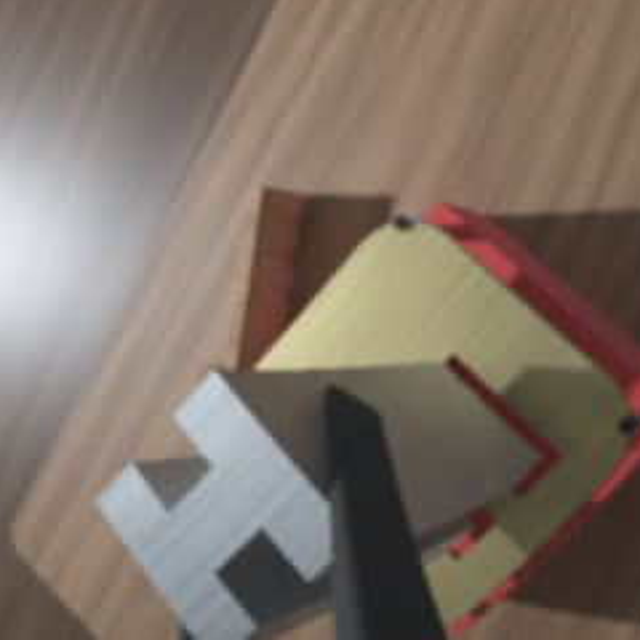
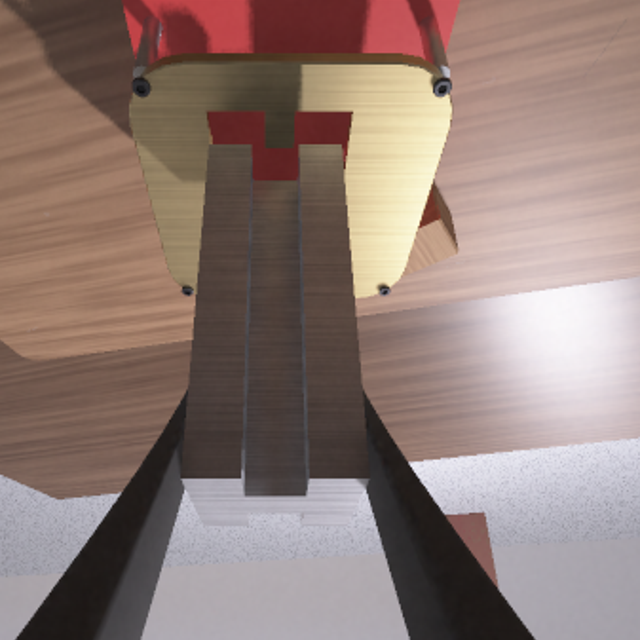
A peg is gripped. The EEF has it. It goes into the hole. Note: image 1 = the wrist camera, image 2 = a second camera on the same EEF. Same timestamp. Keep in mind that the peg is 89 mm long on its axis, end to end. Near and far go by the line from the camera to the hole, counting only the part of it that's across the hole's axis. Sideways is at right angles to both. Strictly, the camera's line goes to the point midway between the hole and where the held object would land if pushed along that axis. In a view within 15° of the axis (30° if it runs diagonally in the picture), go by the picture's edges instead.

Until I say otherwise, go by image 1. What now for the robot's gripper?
It's lined up and straight, so guide it straight in.
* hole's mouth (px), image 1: (455, 458)
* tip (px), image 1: (442, 459)
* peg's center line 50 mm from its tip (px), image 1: (338, 490)
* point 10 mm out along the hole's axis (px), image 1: (439, 463)
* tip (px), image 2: (275, 197)
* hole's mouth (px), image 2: (279, 172)
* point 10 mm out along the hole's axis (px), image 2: (279, 197)
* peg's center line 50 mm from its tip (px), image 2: (275, 347)
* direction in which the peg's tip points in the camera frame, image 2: [0.00, -0.89, 0.45]
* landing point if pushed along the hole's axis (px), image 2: (275, 173)
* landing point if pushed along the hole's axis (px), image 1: (458, 454)
